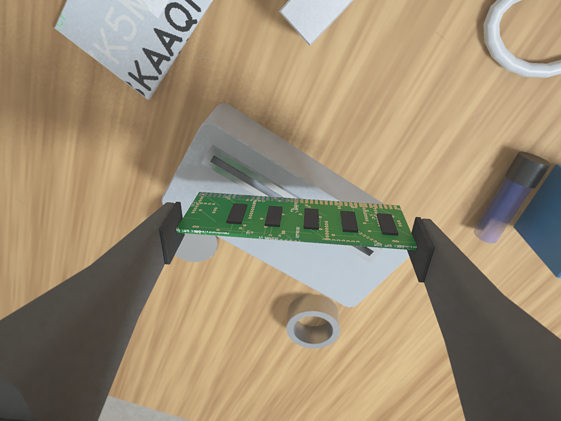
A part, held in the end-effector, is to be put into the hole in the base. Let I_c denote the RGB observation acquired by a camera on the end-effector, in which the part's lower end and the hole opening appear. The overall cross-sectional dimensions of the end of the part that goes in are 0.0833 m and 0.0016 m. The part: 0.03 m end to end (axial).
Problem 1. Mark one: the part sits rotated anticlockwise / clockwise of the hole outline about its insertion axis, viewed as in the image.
anticlockwise
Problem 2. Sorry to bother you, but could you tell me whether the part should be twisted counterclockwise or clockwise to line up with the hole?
Clockwise
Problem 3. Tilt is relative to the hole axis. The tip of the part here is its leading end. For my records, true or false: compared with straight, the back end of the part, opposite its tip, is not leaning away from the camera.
True
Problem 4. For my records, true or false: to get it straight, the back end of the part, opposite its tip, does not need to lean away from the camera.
False
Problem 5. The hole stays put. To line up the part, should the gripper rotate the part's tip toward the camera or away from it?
Rotate the tip 2° toward the camera.
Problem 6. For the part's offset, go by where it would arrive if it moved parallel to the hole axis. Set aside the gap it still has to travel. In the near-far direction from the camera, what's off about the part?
It's too near the camera.
